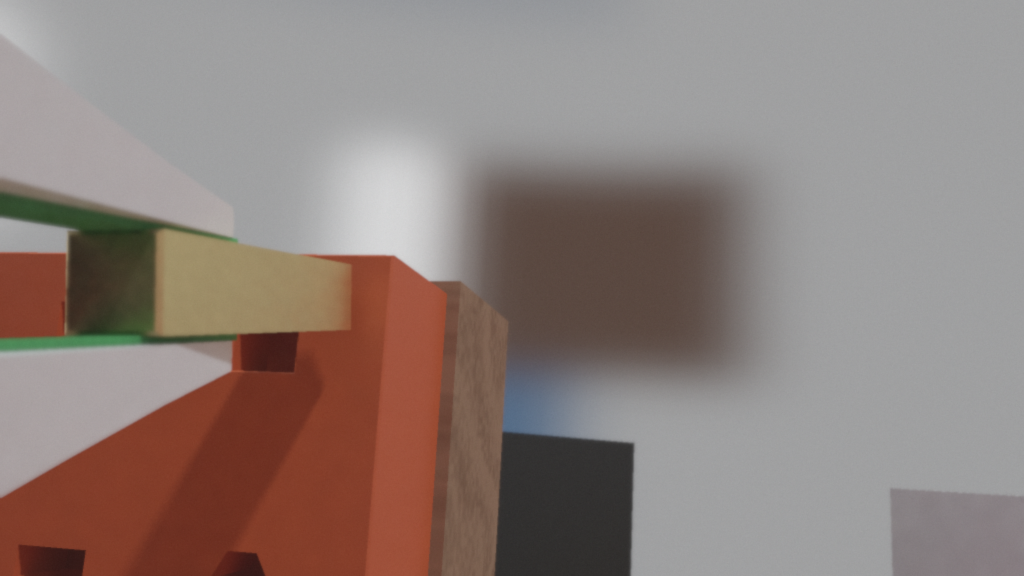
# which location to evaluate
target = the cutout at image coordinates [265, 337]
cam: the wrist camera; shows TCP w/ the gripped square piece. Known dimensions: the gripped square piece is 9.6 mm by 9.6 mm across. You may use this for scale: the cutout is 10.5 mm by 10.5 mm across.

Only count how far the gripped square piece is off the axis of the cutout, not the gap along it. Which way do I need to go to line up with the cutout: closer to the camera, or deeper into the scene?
Deeper into the scene.
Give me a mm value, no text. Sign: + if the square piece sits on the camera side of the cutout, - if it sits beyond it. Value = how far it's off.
8
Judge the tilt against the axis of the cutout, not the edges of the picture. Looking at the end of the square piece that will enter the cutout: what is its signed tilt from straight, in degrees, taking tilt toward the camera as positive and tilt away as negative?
-6°
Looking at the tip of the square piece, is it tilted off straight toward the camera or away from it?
Away
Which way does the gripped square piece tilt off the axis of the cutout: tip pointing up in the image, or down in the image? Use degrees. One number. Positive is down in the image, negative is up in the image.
-8
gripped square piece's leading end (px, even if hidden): (321, 297)
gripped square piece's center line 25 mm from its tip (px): (246, 292)
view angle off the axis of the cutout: 28°
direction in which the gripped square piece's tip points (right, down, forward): [0.15, 0.03, 0.99]
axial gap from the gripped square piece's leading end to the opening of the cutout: 4 mm
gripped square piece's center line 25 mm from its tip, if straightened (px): (239, 258)
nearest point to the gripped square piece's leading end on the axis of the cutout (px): (254, 333)
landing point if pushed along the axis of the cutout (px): (330, 301)
